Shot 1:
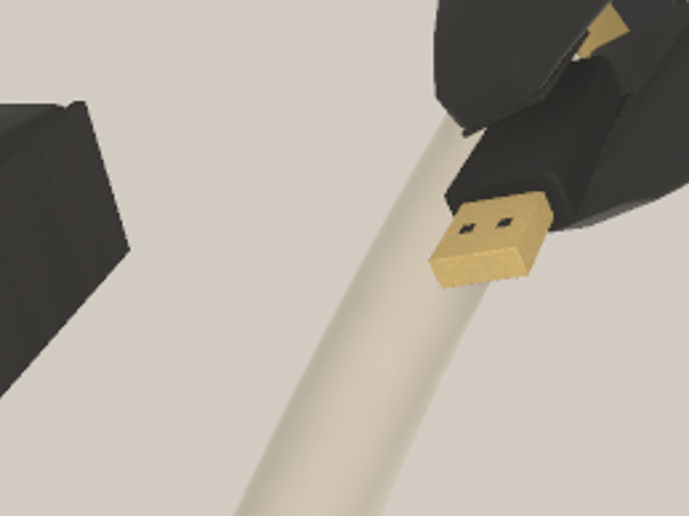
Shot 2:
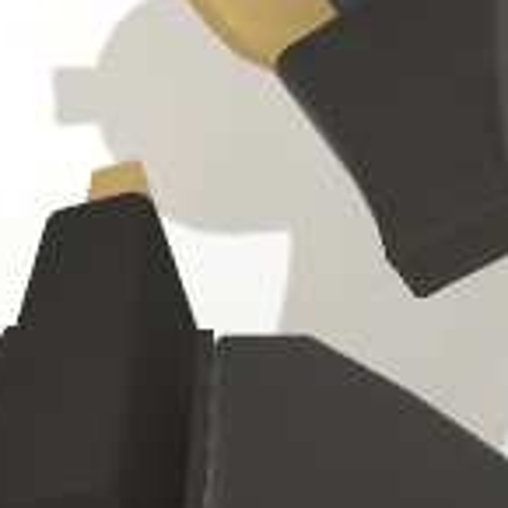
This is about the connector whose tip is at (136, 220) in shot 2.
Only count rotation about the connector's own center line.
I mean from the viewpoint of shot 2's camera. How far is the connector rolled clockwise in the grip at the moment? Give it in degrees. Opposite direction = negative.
-16

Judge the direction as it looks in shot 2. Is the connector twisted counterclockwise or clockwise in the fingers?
Counterclockwise
